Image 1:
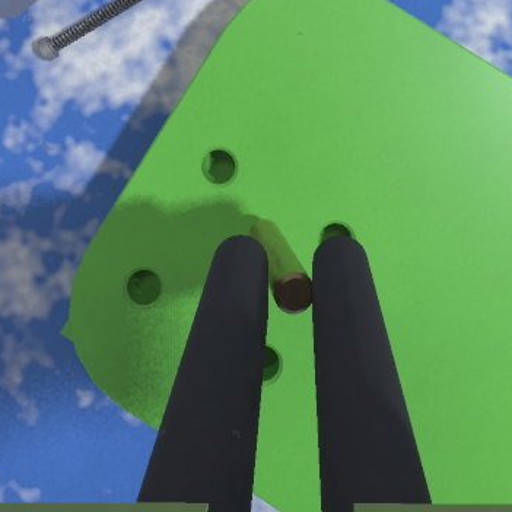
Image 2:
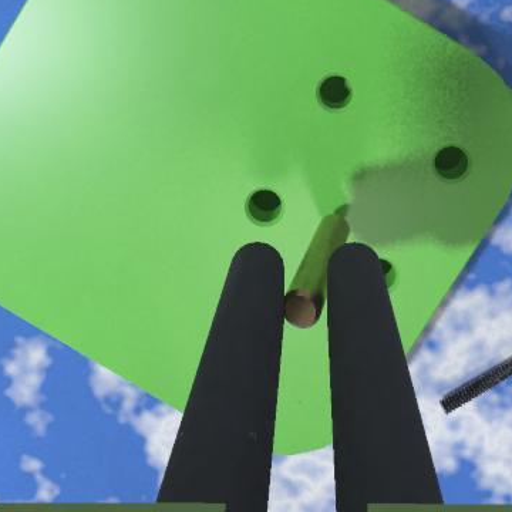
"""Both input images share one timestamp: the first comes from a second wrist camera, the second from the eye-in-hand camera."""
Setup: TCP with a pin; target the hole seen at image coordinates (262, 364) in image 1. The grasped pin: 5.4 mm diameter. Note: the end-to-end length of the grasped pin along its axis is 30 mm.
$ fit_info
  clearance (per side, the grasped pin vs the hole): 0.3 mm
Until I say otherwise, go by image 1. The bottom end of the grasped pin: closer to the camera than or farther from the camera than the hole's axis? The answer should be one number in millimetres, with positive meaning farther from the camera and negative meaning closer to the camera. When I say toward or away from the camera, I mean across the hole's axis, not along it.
-22.6
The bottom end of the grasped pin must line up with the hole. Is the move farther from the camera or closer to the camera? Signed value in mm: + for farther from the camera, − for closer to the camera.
22.6
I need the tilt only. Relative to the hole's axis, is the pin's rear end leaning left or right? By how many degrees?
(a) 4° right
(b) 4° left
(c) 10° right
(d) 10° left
c
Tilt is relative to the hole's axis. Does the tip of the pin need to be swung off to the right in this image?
Yes.
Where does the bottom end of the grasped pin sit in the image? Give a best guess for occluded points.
(263, 234)
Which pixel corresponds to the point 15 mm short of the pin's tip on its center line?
(277, 260)
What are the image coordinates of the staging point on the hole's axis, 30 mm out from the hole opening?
(251, 463)
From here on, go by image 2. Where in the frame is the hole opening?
(336, 93)
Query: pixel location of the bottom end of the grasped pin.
(334, 228)
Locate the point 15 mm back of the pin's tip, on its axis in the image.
(319, 264)
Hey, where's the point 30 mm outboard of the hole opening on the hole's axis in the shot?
(343, 136)
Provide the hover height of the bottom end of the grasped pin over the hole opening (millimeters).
4.1
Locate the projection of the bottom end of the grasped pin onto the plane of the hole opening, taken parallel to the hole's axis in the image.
(333, 219)
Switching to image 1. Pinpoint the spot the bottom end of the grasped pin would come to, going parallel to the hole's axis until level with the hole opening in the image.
(264, 228)
